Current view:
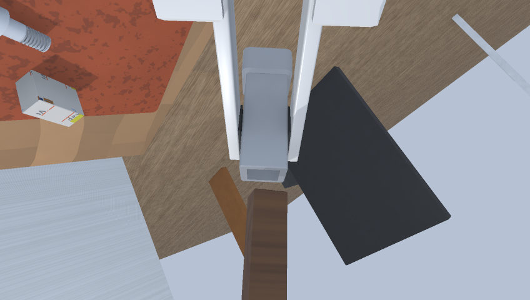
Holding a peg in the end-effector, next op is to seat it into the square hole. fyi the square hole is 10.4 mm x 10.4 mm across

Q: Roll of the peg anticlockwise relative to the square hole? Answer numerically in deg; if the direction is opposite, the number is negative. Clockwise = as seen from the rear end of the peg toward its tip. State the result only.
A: -12
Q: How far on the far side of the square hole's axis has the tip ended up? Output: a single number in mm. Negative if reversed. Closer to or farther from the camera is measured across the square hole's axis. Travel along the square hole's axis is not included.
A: -1.4
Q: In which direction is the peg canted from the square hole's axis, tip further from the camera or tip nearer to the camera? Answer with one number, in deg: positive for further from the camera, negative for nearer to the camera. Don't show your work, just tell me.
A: 0
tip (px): (266, 194)
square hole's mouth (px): (262, 175)
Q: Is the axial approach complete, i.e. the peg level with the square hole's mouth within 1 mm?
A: no
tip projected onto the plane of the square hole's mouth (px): (267, 173)
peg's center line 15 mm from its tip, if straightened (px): (265, 243)
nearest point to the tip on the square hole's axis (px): (262, 195)
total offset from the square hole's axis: 2.0 mm
